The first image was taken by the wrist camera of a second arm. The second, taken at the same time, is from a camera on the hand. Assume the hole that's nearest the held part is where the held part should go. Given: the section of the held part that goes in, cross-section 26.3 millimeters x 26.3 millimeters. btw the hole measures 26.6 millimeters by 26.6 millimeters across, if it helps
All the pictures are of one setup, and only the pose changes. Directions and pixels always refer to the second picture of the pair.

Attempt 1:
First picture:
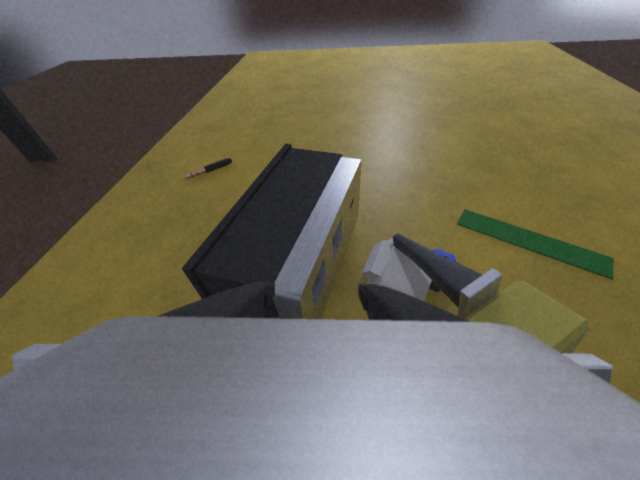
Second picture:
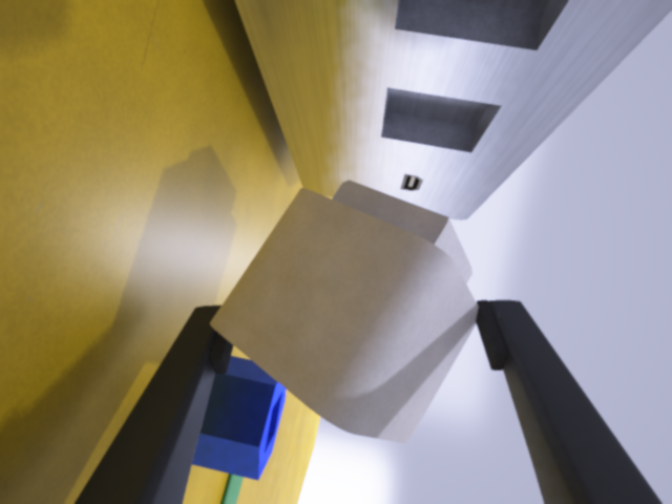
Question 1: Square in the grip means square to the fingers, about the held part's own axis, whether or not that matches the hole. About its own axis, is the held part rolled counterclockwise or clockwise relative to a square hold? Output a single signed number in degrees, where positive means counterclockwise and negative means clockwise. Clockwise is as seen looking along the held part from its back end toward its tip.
27
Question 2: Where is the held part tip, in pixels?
(412, 225)

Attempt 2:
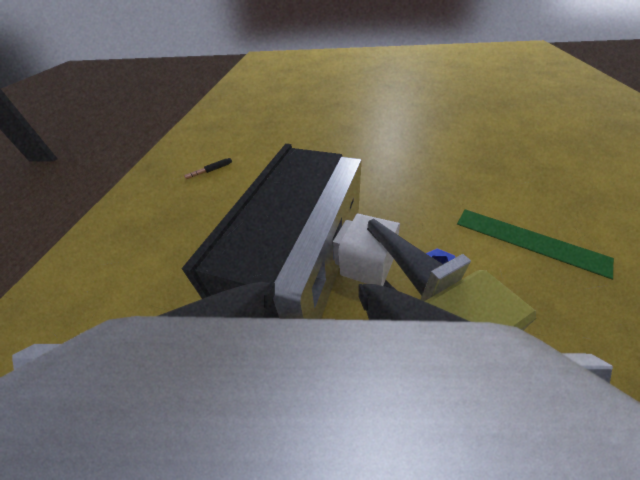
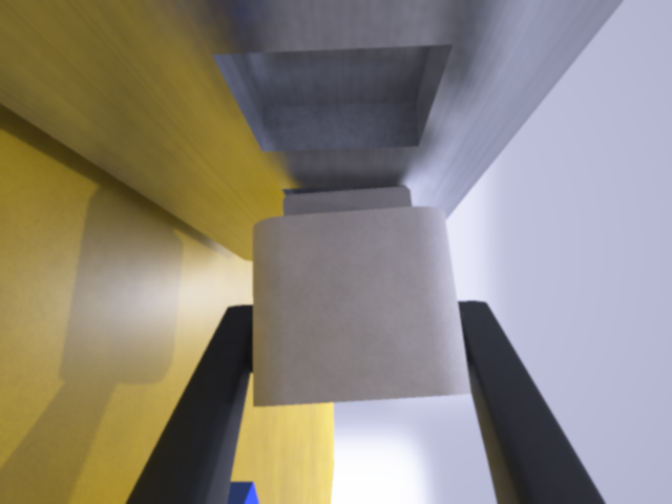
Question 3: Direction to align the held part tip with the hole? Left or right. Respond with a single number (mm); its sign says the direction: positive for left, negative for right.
0.6
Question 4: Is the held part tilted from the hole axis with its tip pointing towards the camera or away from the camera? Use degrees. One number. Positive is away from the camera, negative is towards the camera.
7
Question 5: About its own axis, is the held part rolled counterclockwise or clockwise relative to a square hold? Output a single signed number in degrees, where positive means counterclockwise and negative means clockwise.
0
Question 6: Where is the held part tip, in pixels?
(347, 213)

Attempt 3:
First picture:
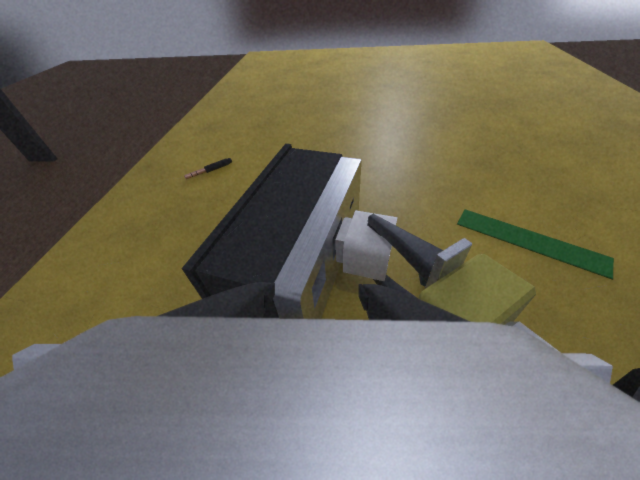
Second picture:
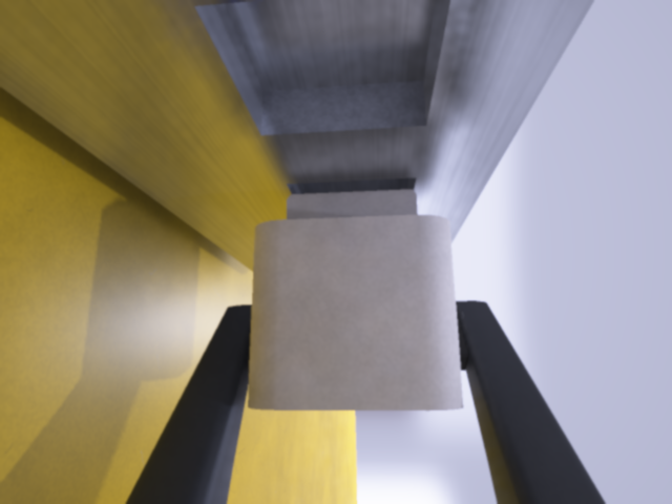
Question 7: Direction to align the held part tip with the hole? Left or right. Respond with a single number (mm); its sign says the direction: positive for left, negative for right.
0.0
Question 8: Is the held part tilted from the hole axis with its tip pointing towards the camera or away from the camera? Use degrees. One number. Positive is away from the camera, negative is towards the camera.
-1
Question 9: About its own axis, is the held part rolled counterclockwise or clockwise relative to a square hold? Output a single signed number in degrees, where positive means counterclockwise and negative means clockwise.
3
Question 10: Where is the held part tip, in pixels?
(354, 211)
